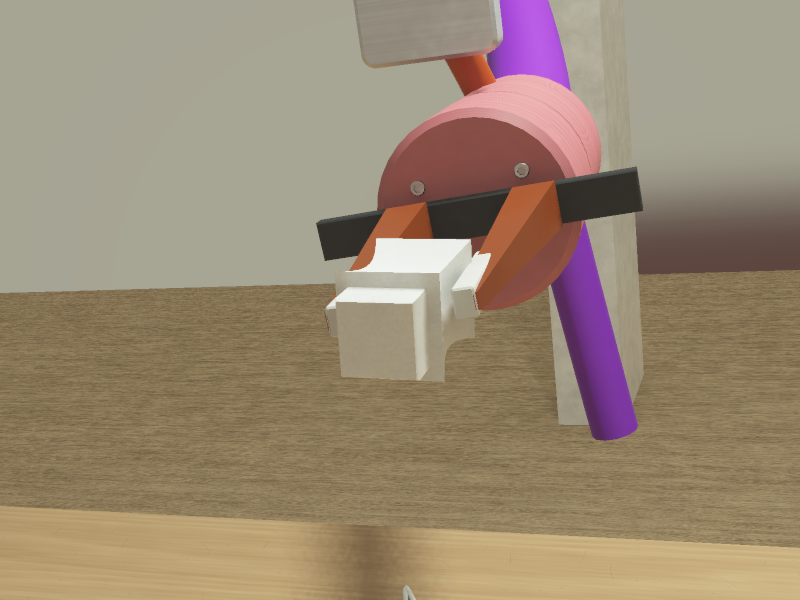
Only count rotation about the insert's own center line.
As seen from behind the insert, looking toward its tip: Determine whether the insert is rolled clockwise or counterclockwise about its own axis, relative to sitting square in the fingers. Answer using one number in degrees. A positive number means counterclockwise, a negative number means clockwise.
9

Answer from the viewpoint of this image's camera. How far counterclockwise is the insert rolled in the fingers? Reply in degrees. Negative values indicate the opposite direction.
-9

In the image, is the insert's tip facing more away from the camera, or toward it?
Toward
